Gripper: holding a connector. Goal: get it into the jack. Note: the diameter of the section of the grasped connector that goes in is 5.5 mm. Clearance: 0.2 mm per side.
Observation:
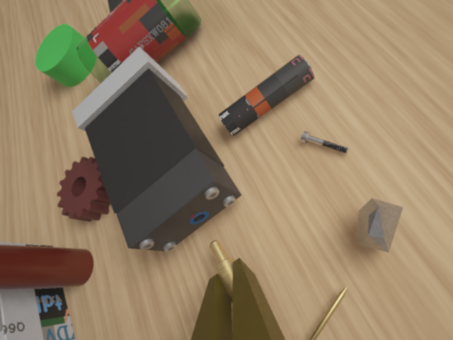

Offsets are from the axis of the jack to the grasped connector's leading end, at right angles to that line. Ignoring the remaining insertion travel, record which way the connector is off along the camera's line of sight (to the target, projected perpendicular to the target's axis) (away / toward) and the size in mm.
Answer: Away, 7.0 mm
